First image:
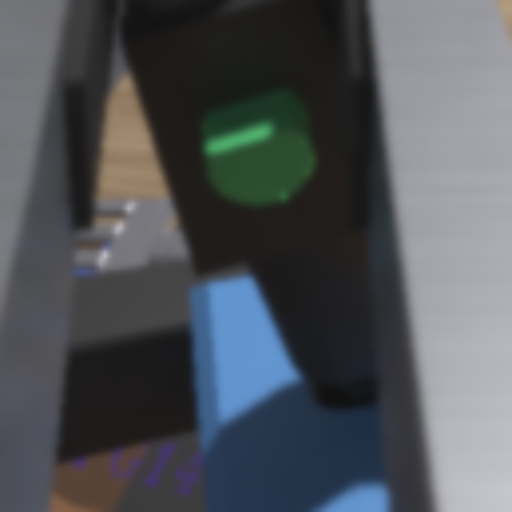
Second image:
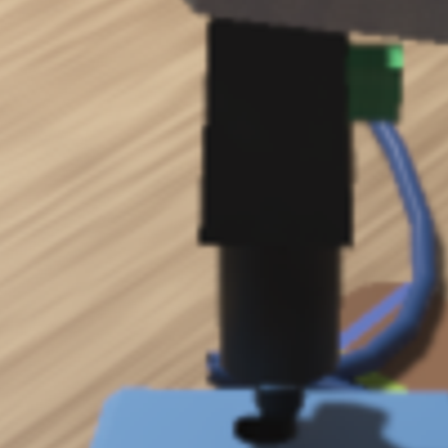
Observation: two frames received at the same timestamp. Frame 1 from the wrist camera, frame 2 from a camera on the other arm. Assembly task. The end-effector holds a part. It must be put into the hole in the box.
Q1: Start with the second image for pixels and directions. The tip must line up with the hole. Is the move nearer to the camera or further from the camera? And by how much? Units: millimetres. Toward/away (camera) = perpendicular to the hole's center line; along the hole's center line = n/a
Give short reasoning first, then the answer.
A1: The second image: tip at (280, 404), hole at (265, 428)
The first image: tip at (376, 373), hole at (356, 381)
Let g be the gap along the axis, d the offset away from the second image's camera, and s the offset to the right in the second image
s ≈ 1.4 mm
In the second image it looks 2.3 mm out along the axis: 0.93 g + 0.37 d = 2.3
In the first image it looks 1.8 mm across the axis (right is positive): 1.0 d + 0.03 s = 1.8
Solving: g = 1.8 mm, d = 1.8 mm
So: nearer, 1.8 mm
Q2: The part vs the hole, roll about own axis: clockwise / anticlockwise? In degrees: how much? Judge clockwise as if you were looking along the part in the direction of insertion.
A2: clockwise, 2 degrees
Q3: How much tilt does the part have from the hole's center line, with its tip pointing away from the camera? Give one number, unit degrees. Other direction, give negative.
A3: 11
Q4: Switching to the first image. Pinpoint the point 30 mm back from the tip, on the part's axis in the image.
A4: (259, 93)
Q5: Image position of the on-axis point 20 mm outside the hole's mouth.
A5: (327, 193)
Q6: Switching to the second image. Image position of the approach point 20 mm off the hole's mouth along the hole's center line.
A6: (266, 217)
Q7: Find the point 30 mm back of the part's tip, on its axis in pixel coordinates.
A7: (280, 95)
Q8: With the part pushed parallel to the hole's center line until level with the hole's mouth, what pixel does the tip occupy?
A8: (280, 422)
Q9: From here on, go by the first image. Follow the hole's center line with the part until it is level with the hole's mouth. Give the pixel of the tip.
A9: (379, 389)
